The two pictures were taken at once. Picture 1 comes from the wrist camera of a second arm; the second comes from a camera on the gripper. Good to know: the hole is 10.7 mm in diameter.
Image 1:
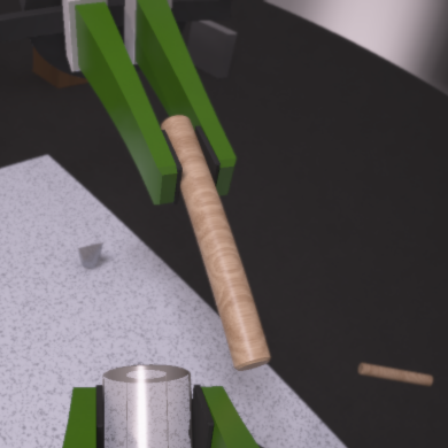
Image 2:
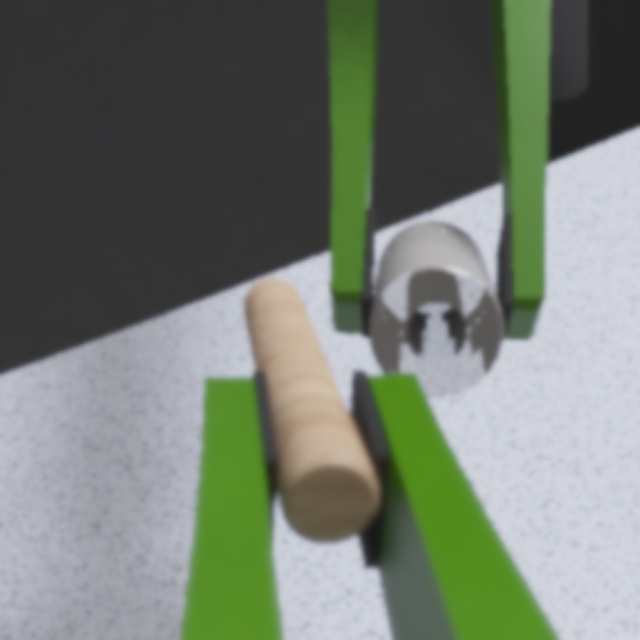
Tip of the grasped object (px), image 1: (253, 366)
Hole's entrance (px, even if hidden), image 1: (146, 374)
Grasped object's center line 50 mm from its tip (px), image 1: (203, 204)
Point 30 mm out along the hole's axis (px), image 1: (143, 270)
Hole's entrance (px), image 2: (436, 333)
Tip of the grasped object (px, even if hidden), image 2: (272, 305)
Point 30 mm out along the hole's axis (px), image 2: (440, 389)
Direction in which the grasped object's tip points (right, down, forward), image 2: [0.01, -0.16, 0.99]
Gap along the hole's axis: 1.0 mm
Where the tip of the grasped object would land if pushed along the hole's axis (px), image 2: (273, 304)
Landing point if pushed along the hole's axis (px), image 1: (253, 369)
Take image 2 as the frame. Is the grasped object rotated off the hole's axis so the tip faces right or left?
Left
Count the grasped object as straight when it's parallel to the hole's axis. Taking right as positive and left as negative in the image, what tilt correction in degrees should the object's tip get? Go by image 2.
11.2°
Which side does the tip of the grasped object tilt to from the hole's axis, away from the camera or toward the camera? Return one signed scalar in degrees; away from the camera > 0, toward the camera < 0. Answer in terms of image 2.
2.0
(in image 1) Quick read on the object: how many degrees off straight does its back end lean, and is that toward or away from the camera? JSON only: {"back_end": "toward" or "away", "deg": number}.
{"back_end": "toward", "deg": 2.6}
